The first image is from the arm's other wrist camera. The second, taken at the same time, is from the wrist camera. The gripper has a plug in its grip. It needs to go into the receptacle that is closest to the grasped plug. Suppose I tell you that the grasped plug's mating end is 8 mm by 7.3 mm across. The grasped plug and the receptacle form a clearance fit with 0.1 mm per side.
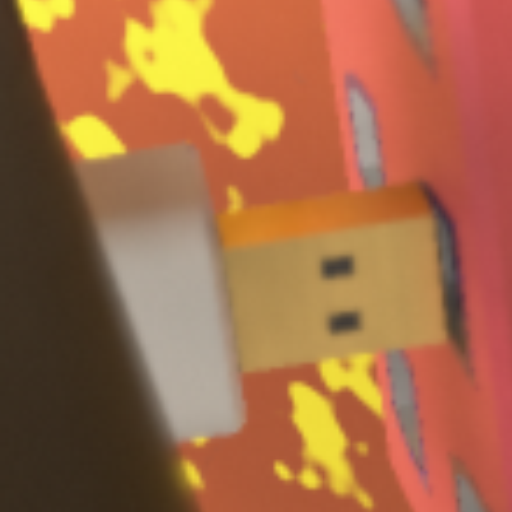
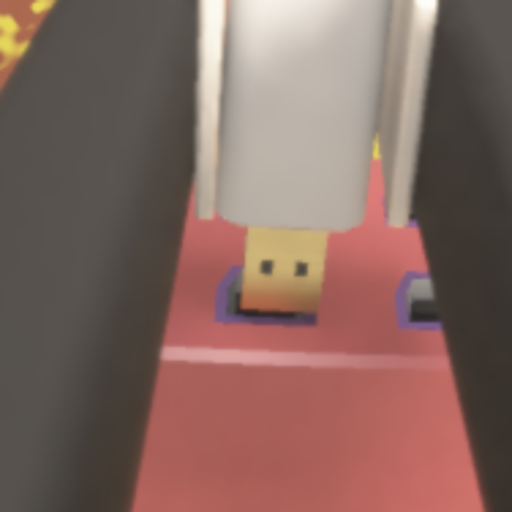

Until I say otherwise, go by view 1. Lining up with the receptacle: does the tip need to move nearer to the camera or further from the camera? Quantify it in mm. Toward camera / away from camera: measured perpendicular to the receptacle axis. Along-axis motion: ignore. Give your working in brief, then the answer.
View 1: tip at (432, 250), receptacle at (442, 270)
View 2: tip at (279, 292), receptacle at (266, 295)
Let g be the gap along the axis, d the offset away from view 1's camera, and s the offset downward in view 1
s ≈ -1.2 mm
In view 1 it looks 0.3 mm out along the axis: 0.98 g + 0.18 d = 0.3
In view 2 it looks 1.4 mm across the axis (right is positive): -0.5 d - 0.87 s = 1.4
Solving: g = 0.4 mm, d = -0.7 mm
Answer: further, 0.7 mm
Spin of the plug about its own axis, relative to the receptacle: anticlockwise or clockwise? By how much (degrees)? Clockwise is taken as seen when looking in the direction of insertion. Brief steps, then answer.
Across its tip, its midline runs from (425, 187) to (438, 311)
Matched to the receptacle, that would run from (425, 187) to (438, 311)
So it's rolled about 0°
Answer: 0°
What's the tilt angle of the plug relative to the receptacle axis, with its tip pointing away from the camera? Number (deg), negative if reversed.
-3
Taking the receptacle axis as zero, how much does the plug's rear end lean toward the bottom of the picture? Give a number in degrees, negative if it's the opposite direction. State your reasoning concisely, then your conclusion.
Tip at (432, 250)
10 mm back along its center line: (256, 278)
If it were straight, that would be at (258, 286)
The difference has a component of 8.9 px toward the top of the picture
At about 17.3 px/mm, that's 8.9 / 17.3 = 0.5 mm
Its rear end leans asin(0.5 / 10) = 3° that way, so its tip points toward the bottom of the picture
Answer: -3
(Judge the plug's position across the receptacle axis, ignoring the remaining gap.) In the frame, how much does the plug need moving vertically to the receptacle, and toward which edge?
1.2 mm, toward the bottom edge
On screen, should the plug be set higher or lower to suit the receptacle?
lower
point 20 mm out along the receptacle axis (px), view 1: (99, 341)
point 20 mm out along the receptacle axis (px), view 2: (276, 138)
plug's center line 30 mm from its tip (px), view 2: (304, 37)
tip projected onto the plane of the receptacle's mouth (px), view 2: (279, 295)
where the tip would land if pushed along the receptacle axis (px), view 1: (439, 248)
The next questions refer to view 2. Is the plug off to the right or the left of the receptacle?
It's off to the right.
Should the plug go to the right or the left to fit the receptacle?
It should go to the left.
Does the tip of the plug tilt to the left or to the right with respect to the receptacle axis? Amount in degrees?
left, 1°
